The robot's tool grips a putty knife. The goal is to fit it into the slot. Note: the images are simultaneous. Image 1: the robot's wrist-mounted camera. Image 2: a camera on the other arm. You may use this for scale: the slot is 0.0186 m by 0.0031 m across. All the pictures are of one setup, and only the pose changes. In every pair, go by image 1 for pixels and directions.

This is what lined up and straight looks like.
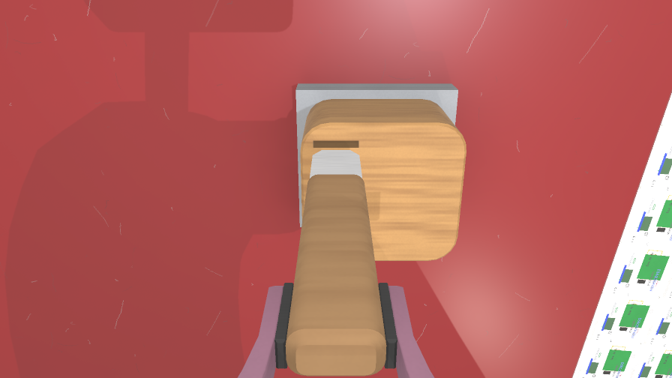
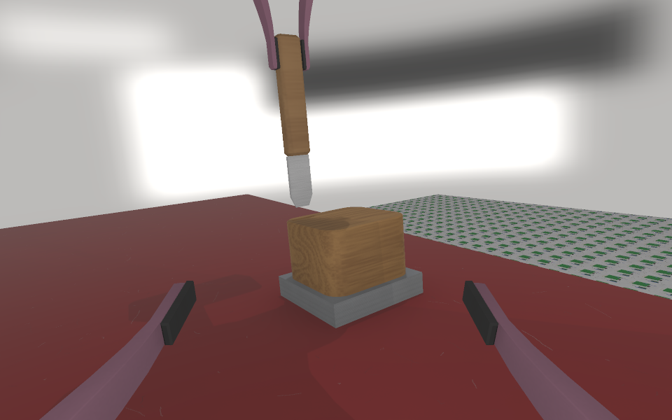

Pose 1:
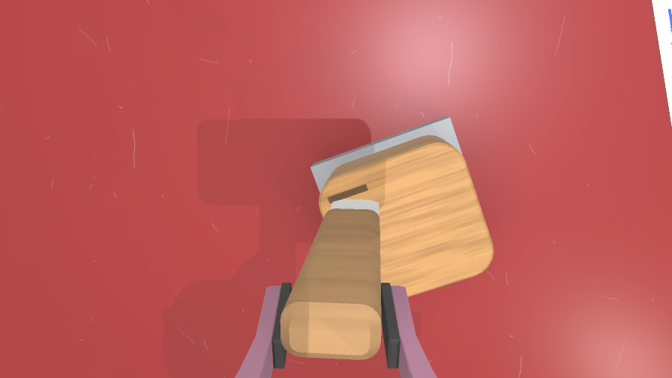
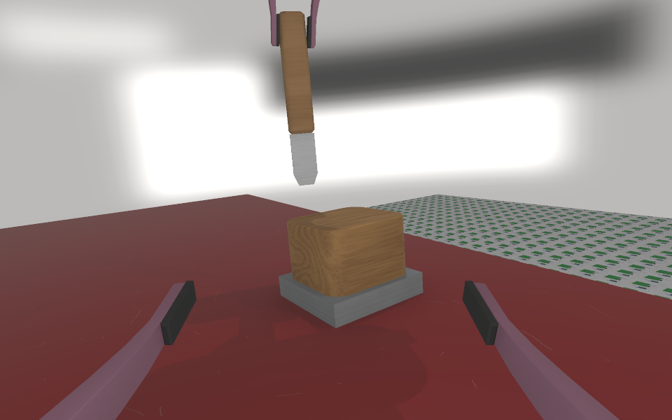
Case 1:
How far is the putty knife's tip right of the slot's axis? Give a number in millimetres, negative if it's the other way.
5.0
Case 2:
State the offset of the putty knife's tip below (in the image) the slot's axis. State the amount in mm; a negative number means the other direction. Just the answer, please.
-1.9
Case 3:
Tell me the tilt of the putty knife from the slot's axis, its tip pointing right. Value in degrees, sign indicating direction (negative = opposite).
0
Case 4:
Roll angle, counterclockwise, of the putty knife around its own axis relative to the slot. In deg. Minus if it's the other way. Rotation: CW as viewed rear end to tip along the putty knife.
-21
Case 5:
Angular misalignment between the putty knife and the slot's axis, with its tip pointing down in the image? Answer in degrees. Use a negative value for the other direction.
0

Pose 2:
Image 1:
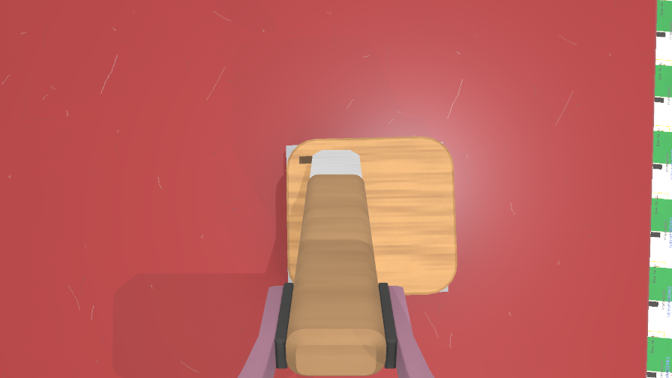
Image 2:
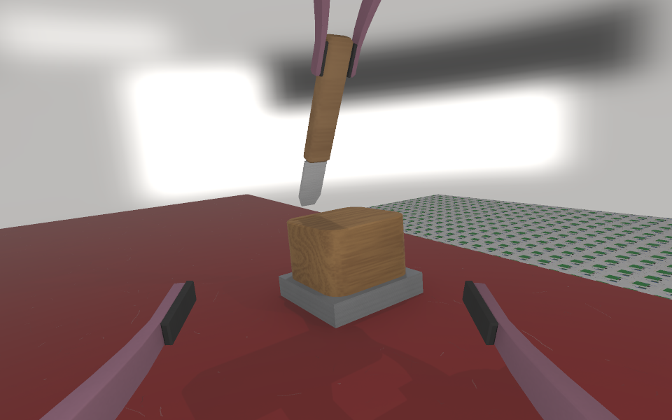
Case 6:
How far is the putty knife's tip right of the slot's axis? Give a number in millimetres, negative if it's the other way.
5.8
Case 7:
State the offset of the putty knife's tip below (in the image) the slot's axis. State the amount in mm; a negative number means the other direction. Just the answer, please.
-2.2
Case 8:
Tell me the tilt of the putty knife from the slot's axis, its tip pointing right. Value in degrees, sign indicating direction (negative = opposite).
-1
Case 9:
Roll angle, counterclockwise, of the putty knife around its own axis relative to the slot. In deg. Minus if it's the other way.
-1
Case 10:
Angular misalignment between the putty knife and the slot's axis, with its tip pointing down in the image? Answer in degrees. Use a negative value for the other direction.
-27

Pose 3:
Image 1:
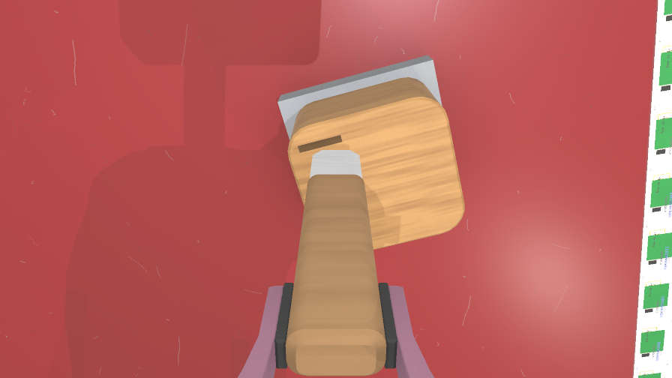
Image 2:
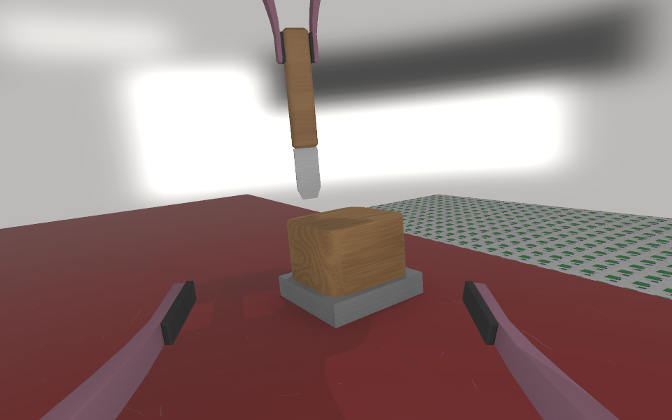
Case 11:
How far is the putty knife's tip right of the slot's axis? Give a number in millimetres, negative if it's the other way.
6.6
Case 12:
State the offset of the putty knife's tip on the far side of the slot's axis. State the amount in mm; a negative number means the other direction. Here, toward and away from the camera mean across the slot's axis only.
-1.7
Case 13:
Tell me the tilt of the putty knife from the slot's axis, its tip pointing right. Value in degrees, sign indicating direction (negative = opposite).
0
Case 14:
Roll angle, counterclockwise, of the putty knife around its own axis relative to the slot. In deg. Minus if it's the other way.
-15
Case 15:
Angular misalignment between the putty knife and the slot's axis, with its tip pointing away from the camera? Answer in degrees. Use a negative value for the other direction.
0
